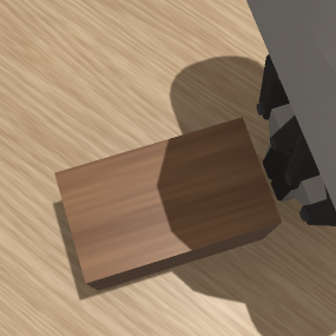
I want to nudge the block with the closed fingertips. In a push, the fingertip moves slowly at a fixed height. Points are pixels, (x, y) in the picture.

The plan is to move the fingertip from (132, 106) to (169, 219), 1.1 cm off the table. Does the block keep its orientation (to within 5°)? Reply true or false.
true
